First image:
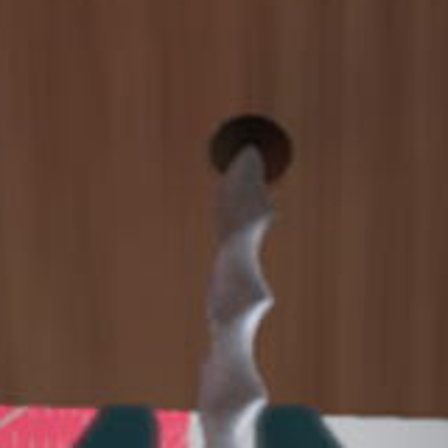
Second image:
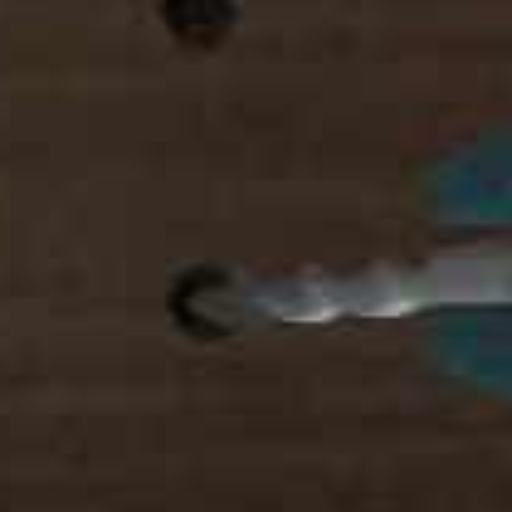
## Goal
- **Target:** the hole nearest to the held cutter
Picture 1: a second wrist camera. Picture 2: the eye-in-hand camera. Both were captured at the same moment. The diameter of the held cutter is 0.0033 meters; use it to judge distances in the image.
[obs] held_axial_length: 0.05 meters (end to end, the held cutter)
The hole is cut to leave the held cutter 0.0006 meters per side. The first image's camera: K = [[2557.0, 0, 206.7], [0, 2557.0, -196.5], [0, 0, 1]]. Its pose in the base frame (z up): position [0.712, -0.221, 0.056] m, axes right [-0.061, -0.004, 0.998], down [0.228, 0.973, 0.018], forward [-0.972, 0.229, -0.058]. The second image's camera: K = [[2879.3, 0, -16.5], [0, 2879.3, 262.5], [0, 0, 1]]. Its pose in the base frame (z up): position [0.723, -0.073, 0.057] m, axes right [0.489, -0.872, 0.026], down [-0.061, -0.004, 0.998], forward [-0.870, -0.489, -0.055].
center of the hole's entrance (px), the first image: [251, 154]
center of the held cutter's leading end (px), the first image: [249, 173]
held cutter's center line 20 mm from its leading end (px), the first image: [233, 384]
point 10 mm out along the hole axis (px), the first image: [242, 250]
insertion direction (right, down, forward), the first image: [0.06, -0.37, 0.93]
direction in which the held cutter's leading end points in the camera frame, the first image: [0.05, -0.37, 0.93]
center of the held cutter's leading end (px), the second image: [213, 302]
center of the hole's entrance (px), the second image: [207, 303]
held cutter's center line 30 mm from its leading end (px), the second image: [474, 277]
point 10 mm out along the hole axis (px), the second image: [283, 295]
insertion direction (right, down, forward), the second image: [-0.36, 0.06, 0.93]
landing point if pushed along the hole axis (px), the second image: [202, 303]
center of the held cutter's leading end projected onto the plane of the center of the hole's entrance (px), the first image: [251, 159]

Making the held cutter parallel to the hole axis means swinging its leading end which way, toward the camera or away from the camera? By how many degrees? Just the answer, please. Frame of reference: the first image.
0 degrees

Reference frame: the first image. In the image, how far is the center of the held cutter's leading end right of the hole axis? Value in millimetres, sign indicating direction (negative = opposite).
0.0

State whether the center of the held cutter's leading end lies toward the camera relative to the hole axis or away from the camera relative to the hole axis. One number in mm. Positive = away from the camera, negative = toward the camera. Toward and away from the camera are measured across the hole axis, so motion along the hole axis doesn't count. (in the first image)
0.3
